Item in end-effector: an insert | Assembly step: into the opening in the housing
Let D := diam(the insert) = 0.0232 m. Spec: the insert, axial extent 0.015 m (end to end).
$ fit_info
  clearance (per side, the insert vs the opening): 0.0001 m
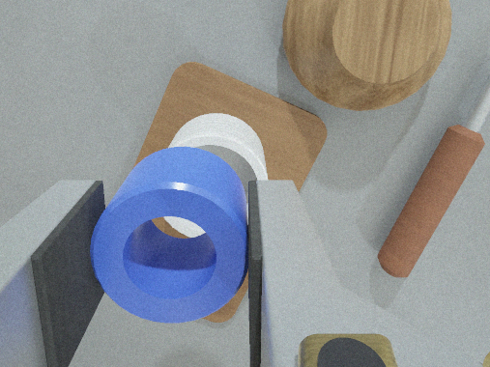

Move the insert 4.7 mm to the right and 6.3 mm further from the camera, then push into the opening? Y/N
Yes. It's already straight, so go ahead.
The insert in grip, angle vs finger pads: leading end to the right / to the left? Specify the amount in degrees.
Left, 1 degree
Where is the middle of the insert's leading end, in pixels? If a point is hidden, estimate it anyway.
x=183, y=205
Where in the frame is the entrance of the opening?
x=210, y=190
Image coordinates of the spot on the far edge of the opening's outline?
x=200, y=231
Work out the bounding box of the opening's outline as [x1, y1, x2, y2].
[163, 145, 258, 233]
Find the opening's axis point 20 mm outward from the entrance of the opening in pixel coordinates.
x=201, y=240
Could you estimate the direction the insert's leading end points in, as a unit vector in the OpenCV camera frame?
[-0.03, -0.20, 0.98]
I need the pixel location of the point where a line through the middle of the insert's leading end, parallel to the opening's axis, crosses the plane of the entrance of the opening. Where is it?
x=197, y=162
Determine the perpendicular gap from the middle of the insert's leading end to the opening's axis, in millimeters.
7.9 mm
